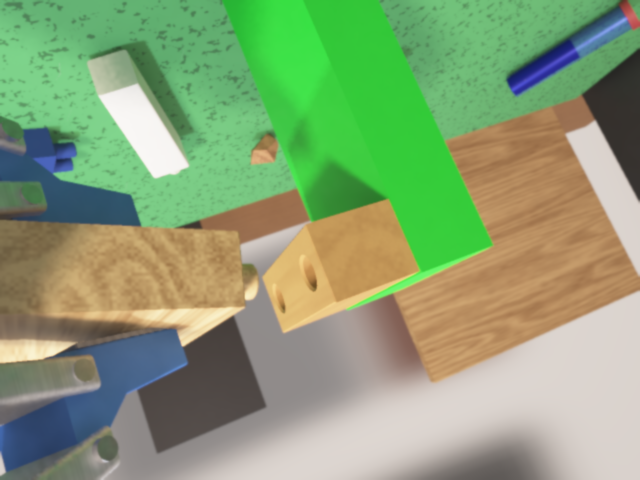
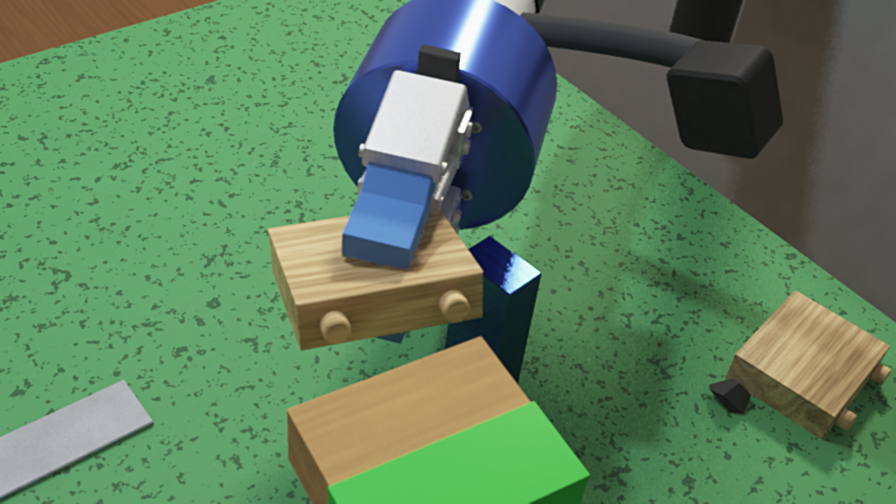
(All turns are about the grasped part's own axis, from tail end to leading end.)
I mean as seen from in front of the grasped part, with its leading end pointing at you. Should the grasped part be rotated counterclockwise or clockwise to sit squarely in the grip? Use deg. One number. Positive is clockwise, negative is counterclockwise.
1.0

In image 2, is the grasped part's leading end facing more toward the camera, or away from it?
toward

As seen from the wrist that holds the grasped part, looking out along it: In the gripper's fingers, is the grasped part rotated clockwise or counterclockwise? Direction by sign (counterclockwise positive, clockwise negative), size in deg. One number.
-1.0
